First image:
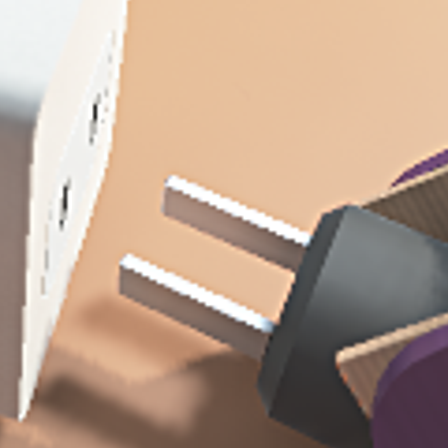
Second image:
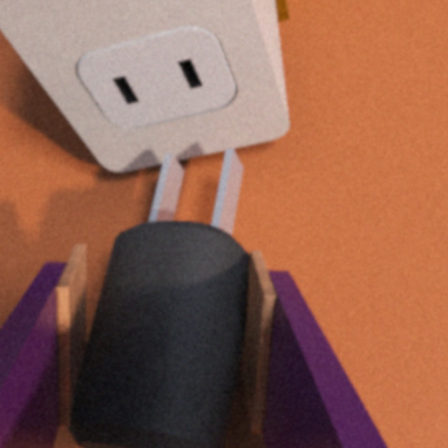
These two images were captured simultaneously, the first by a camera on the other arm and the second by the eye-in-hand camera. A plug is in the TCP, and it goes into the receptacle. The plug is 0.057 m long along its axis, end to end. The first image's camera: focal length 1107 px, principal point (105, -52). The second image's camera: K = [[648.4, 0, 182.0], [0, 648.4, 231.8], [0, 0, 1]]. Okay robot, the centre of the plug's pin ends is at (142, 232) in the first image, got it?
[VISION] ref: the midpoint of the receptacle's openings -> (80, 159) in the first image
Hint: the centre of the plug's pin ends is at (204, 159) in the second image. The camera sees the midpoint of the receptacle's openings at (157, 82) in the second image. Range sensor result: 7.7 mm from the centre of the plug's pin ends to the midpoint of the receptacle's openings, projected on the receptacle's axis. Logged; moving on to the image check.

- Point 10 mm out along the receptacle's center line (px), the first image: (168, 181)
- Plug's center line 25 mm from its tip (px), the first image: (339, 321)
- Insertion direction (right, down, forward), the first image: [-0.97, -0.21, 0.14]
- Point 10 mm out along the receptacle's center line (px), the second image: (157, 124)
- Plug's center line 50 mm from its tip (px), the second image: (150, 415)
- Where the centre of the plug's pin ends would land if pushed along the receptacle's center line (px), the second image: (203, 128)
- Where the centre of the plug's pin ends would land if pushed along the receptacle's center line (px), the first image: (81, 216)
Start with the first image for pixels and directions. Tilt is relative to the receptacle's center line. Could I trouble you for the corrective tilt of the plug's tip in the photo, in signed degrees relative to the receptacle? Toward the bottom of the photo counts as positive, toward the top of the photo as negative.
+10°
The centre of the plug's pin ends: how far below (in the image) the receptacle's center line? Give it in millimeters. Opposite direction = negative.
6.2
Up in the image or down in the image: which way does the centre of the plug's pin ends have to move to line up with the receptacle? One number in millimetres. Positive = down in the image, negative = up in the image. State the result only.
-6.2
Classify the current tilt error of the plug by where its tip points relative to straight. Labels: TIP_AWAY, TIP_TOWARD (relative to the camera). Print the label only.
TIP_AWAY
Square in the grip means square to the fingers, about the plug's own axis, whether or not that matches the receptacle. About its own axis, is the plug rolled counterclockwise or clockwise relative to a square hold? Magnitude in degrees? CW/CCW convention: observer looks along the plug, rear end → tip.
Counterclockwise, 24°
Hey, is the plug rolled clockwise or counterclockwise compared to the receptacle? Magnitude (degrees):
Counterclockwise, 3°
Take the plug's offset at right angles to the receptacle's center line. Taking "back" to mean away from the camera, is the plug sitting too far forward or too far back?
too far back
